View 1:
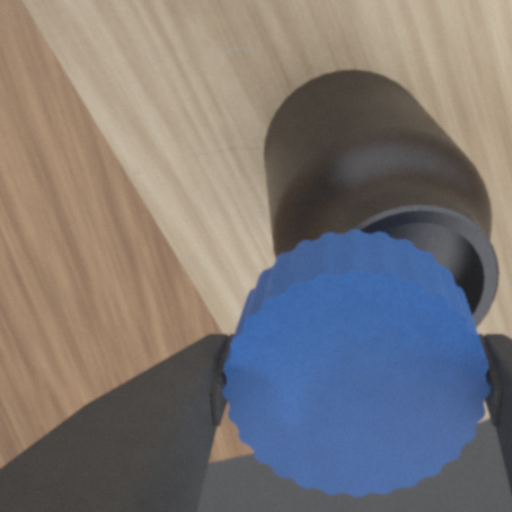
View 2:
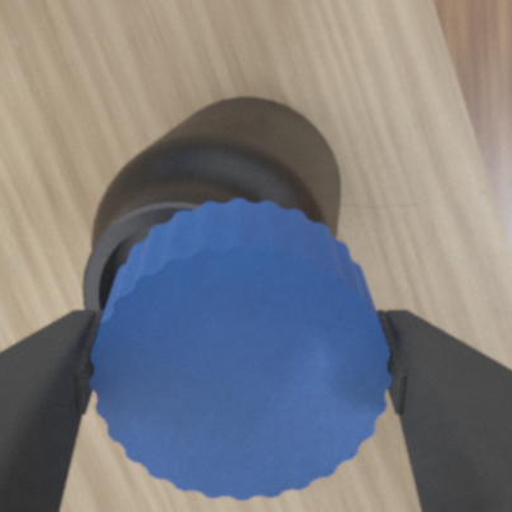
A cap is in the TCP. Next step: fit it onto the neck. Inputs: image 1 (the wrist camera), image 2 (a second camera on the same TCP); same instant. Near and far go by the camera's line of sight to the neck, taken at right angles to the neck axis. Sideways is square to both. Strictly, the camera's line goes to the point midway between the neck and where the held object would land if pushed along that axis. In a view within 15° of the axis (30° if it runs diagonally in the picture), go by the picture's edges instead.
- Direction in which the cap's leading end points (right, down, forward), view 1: [0.00, -0.33, 0.94]
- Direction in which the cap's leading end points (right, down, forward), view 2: [0.00, -0.33, 0.94]
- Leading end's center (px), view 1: (356, 337)
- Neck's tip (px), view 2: (180, 303)
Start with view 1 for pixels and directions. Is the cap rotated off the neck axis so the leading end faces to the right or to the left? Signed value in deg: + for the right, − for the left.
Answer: 7
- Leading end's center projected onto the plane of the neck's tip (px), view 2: (249, 296)
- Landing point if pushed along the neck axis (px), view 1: (348, 308)
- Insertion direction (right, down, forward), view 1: [-0.17, -0.42, 0.89]
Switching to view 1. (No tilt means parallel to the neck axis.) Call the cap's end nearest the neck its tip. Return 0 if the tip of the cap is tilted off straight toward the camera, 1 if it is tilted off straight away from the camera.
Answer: 1
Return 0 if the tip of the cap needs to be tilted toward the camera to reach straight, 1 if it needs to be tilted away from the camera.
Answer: 0
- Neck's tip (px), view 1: (410, 291)
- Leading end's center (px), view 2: (240, 319)
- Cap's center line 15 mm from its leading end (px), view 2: (240, 362)
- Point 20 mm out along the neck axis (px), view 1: (431, 340)
